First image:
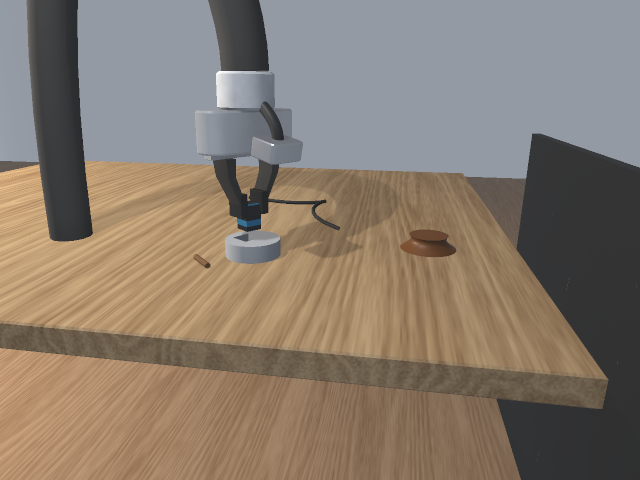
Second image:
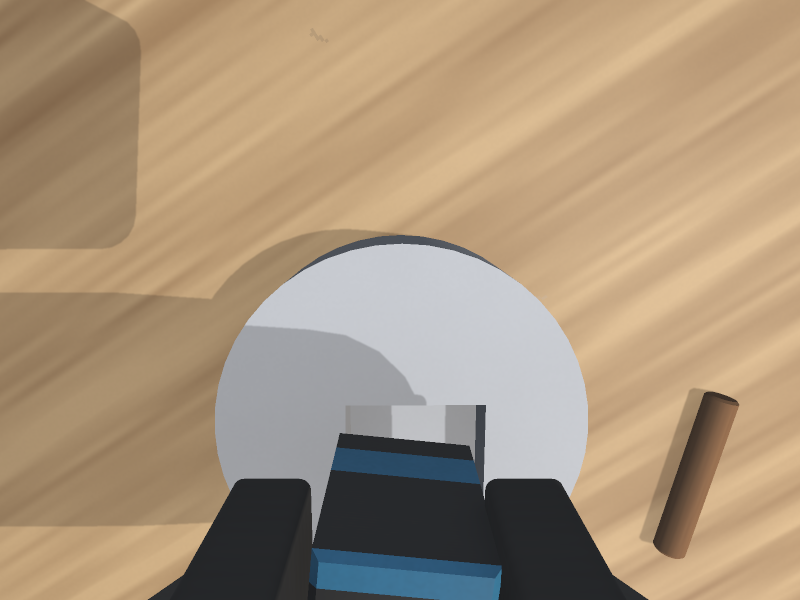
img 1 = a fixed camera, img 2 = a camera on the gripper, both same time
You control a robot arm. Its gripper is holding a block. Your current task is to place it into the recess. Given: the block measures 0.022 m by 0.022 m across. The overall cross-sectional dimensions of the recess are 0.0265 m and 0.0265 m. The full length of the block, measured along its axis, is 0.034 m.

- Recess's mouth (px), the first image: [247, 237]
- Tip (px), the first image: [249, 228]
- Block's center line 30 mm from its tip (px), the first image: [248, 206]
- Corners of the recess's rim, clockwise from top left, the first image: [232, 237], [248, 233], [261, 237], [245, 241]
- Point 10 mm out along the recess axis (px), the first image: [246, 230]
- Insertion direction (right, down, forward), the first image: [-0.01, 0.95, 0.30]
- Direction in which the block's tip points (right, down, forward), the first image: [-0.01, 0.96, 0.29]
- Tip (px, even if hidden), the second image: [398, 496]
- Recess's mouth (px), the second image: [415, 470]
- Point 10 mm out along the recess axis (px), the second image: [417, 497]
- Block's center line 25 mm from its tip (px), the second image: [398, 593]
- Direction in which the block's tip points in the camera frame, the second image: [0.00, -0.18, 0.98]
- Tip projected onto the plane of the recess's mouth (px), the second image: [397, 467]
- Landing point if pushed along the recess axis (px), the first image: [249, 237]
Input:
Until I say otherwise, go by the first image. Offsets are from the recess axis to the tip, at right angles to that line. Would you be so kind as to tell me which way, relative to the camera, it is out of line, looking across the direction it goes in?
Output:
Away from the camera
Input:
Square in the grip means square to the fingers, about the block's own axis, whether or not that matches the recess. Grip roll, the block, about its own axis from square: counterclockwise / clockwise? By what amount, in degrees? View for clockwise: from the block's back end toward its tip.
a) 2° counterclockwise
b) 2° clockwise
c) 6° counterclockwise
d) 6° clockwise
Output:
d
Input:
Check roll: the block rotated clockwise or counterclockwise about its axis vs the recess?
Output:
Clockwise
